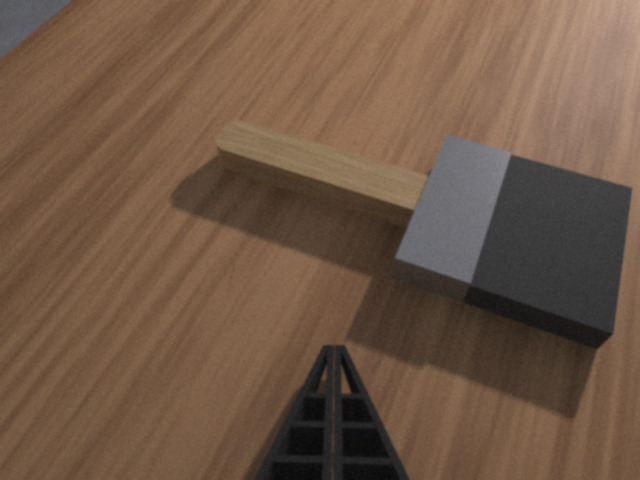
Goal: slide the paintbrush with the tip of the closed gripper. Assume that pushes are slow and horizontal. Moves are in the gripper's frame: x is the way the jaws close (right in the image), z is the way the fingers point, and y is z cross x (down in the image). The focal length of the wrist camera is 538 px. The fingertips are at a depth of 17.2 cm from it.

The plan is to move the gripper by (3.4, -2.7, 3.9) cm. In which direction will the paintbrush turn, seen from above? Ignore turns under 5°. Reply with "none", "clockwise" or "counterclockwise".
none

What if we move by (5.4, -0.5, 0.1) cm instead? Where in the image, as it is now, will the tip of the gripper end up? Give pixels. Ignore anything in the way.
(505, 340)
